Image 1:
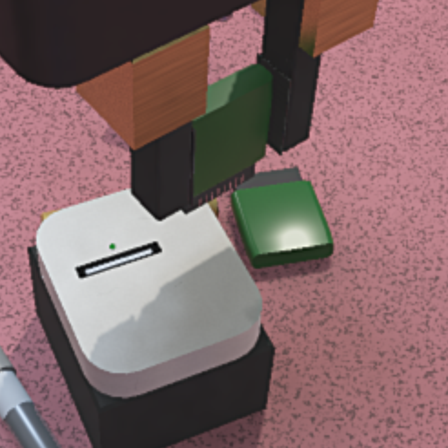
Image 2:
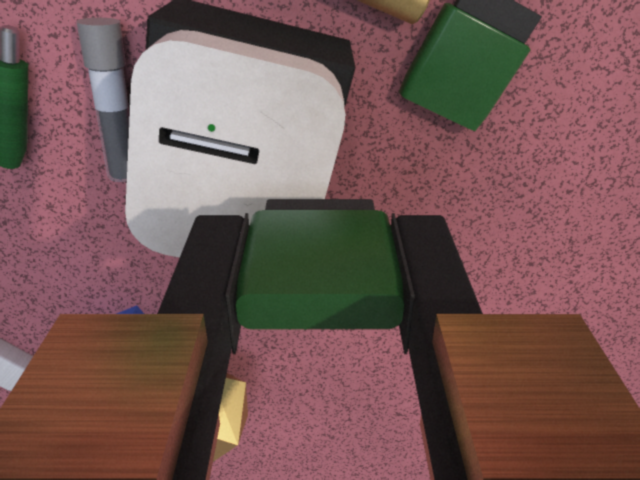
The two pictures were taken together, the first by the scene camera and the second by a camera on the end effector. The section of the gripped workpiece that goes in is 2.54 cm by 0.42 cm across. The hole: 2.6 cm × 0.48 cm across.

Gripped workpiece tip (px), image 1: (216, 191)
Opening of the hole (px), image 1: (119, 259)
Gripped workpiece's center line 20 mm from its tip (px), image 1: (219, 142)
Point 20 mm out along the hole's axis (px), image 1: (117, 214)
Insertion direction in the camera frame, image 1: [-0.03, 0.68, 0.74]
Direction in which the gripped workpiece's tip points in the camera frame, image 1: [-0.03, 0.68, 0.74]
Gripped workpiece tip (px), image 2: (320, 206)
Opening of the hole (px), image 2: (209, 146)
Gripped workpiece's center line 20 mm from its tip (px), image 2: (320, 252)
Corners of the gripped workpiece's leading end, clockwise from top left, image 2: (266, 198), (373, 198), (372, 213), (267, 213)
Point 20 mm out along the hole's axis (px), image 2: (193, 179)
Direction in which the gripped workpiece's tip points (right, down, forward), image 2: [0.00, -0.54, 0.84]
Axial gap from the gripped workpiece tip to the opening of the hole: 18.0 mm
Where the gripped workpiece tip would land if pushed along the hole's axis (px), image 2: (320, 174)
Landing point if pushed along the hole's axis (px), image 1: (213, 231)

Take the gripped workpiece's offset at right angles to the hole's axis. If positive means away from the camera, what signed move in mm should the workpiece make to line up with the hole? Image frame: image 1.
-11.1 mm

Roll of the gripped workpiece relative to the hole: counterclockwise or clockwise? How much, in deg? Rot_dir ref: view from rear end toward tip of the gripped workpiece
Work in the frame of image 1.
13° counterclockwise

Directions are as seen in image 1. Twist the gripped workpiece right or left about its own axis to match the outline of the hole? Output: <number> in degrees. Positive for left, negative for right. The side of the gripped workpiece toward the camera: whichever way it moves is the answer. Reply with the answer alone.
13
